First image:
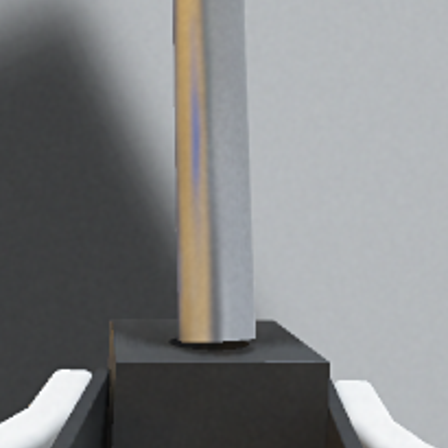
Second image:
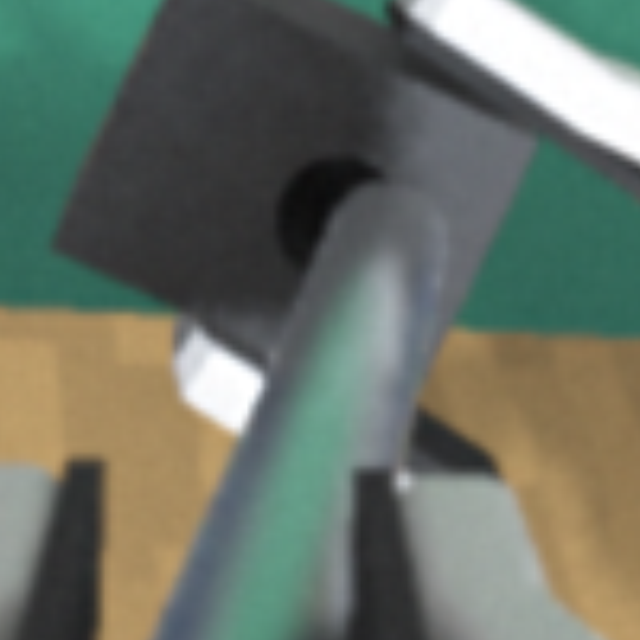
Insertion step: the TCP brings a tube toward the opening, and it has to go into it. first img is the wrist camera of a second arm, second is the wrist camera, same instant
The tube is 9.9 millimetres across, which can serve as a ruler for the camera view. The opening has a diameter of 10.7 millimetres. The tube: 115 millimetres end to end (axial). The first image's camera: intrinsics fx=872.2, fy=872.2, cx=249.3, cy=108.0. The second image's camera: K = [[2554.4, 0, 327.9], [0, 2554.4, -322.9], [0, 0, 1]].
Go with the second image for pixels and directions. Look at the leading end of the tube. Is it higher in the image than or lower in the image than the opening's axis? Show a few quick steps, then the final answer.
Tip at [388, 241], opening at [338, 220]
Gap along the axis ≈ 1.2 mm
Pushed straight in, it lands at [387, 237]
Its miss has a component of 17.6 px down in the image
Scale that way ≈ 12.09 px/mm
Offset = 17.6 / 12.09 = 1.5 mm
Final answer: lower

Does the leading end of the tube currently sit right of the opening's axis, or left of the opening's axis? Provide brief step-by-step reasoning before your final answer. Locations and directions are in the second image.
Tip at [388, 241], opening at [338, 220]
Gap along the axis ≈ 1.2 mm
Pushed straight in, it lands at [387, 237]
Its miss has a component of 48.8 px right
Scale that way ≈ 12.08 px/mm
Offset = 48.8 / 12.08 = 4.0 mm
Final answer: right

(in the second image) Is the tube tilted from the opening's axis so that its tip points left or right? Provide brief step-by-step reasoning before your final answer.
Tip at [388, 241]
50 mm back along its center line: [333, 414]
If it were straight, that would be at [428, 416]
The difference has a component of 95.5 px left
At about 15.92 px/mm, that's 95.5 / 15.92 = 6.0 mm
Its tail end leans asin(6.0 / 50) = 7° that way, so its tip points right
Final answer: right

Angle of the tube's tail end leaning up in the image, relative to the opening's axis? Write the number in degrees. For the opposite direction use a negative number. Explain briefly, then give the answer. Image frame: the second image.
Tip at [388, 241]
50 mm back along its center line: [333, 414]
If it were straight, that would be at [428, 416]
The difference has a component of 0.5 px up in the image
At about 15.94 px/mm, that's 0.5 / 15.94 = 0.0 mm
Its tail end leans asin(0.0 / 50) = 0° that way
Final answer: 0
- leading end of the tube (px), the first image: [217, 338]
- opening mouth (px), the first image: [208, 342]
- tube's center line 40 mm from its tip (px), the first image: [209, 36]
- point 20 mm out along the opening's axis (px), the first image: [215, 191]
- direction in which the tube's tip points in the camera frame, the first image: [0.03, 0.98, -0.19]
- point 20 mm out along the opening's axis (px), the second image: [347, 277]
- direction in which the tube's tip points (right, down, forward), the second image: [0.09, 0.00, 1.00]
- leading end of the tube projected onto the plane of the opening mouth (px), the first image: [216, 348]
